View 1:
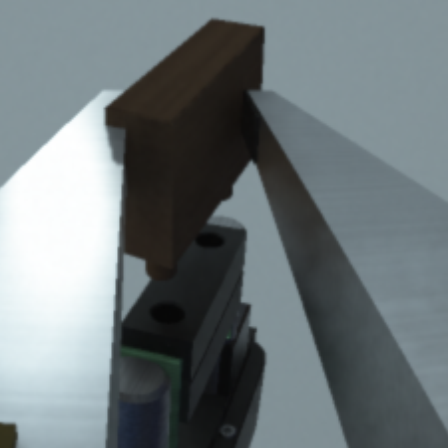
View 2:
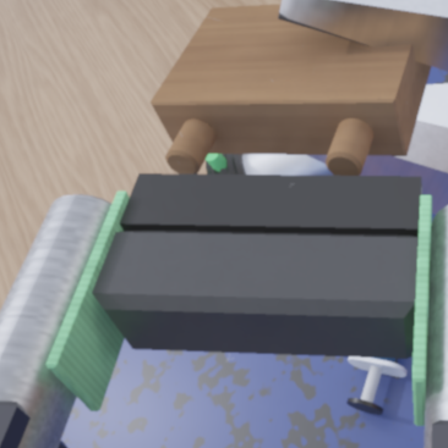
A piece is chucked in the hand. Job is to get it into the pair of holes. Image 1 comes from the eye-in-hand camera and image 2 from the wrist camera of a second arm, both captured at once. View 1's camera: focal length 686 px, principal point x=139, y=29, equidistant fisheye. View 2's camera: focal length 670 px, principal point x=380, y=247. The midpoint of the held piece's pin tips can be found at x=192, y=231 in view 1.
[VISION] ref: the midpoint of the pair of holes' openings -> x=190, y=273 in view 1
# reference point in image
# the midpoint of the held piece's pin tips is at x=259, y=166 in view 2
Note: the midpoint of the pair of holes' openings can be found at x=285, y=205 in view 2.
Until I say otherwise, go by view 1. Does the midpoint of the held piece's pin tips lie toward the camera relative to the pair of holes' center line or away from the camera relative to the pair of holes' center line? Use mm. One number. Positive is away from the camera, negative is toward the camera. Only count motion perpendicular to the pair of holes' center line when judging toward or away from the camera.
6
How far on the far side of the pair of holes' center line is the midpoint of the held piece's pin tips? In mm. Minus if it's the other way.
6
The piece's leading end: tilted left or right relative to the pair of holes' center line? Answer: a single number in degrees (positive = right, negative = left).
1.1
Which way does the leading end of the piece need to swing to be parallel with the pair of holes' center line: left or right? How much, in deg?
Left, 1.1 degrees
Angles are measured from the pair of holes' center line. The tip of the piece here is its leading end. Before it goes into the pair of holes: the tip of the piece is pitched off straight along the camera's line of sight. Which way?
Away from the lens
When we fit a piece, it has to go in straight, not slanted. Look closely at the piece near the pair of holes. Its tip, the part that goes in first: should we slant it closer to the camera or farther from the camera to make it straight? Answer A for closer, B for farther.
A
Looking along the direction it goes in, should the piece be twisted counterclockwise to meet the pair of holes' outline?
Yes.
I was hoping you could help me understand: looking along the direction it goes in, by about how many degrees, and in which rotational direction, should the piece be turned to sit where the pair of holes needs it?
7.6° counterclockwise
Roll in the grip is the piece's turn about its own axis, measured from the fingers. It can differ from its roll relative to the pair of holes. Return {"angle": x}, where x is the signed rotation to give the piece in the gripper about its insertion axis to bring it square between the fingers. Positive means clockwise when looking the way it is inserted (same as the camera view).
{"angle": -28.3}
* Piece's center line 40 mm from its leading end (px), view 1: x=194, y=70
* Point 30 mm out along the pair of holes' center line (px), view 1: x=196, y=150
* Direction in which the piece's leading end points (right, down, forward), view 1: [0.03, 0.93, 0.37]
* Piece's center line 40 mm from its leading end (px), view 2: x=320, y=34
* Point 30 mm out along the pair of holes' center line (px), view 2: x=309, y=89
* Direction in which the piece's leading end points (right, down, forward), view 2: [-0.21, 0.77, -0.60]
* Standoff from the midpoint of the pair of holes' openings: 7 mm
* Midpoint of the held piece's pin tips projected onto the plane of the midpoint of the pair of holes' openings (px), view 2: x=251, y=198
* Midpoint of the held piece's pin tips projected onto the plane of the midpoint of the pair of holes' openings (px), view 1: x=191, y=259
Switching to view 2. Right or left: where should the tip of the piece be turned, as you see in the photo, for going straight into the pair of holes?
right
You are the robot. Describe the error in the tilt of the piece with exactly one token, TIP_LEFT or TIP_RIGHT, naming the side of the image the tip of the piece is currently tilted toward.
TIP_LEFT
